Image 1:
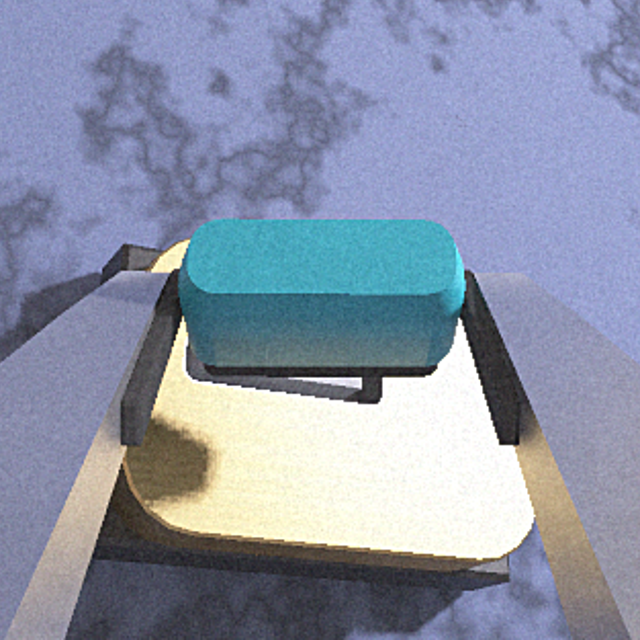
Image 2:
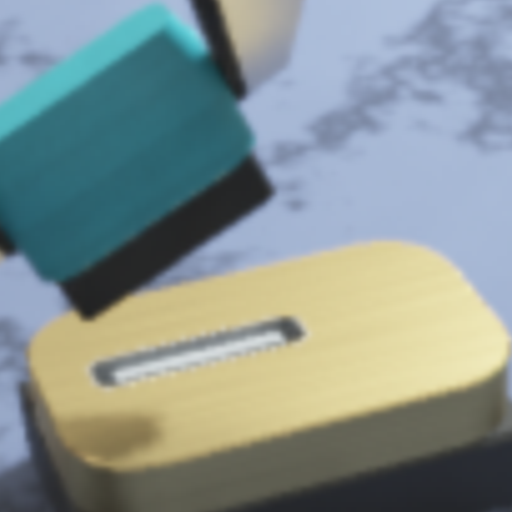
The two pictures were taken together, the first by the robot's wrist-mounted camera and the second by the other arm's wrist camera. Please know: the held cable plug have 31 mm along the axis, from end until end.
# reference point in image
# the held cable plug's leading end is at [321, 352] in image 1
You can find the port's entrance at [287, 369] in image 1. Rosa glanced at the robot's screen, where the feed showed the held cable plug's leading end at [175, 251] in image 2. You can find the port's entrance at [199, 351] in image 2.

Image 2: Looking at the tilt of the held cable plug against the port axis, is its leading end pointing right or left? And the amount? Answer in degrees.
24° right

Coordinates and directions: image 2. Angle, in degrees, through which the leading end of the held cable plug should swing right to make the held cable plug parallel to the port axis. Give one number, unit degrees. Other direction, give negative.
-24

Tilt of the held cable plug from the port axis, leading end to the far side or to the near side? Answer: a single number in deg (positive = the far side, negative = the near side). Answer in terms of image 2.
1

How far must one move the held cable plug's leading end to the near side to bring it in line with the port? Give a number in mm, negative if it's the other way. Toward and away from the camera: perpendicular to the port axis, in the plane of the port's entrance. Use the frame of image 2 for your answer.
-3.6

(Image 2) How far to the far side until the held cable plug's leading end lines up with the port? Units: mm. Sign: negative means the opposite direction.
3.6

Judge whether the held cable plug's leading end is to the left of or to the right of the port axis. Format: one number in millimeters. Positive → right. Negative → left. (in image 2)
-2.0

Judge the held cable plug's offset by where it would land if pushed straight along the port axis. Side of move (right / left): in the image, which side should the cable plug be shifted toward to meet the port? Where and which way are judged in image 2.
Right
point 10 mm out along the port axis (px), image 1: [312, 352]
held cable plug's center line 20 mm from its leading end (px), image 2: [104, 141]
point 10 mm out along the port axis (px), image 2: [193, 295]
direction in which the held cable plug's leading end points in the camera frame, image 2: [0.45, 0.62, 0.65]
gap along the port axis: 19.8 mm
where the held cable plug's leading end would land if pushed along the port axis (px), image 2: [187, 365]
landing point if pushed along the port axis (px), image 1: [269, 386]
